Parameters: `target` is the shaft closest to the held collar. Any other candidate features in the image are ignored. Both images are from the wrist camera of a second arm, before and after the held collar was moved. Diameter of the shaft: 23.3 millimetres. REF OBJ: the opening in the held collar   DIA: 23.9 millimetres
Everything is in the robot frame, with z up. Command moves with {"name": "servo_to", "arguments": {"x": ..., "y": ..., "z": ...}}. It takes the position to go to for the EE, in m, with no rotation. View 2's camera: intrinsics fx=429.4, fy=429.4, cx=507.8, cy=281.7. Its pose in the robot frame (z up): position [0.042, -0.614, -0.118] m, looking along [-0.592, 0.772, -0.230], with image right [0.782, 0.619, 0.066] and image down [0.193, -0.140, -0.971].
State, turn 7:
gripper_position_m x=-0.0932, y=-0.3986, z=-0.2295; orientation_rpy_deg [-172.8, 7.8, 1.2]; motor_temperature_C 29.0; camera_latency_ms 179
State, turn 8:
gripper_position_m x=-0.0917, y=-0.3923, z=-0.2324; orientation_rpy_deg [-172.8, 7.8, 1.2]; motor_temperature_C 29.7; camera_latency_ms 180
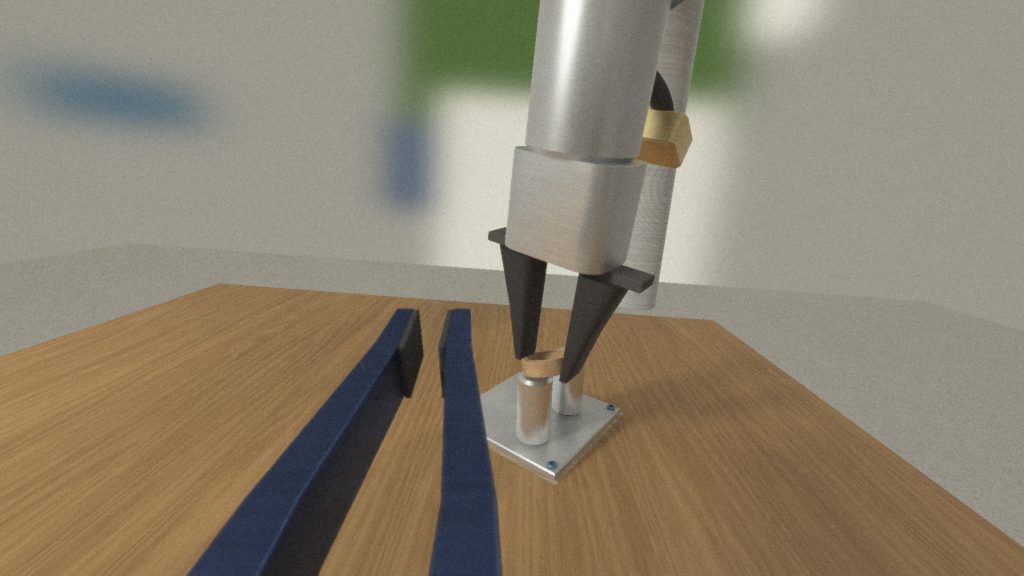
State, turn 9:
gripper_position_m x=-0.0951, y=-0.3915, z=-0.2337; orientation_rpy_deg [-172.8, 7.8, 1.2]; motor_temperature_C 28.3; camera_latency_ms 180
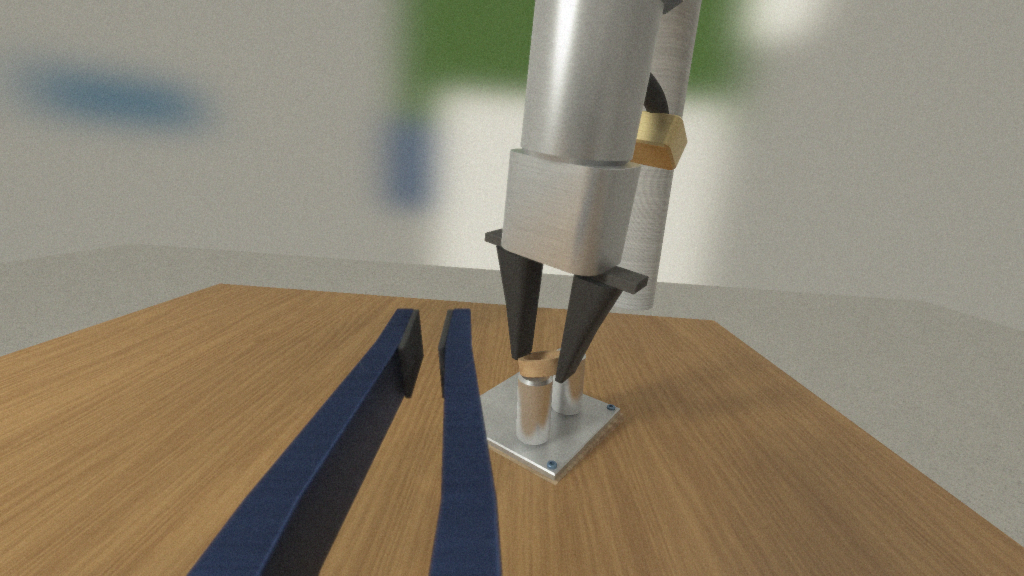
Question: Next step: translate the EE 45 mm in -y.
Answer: {"name": "servo_to", "arguments": {"x": -0.0951, "y": -0.4365, "z": -0.2337}}

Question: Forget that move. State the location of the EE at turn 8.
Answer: x=-0.0917, y=-0.3923, z=-0.2324

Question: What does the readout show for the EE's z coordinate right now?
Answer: -0.2337

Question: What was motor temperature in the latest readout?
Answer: 28.3 C
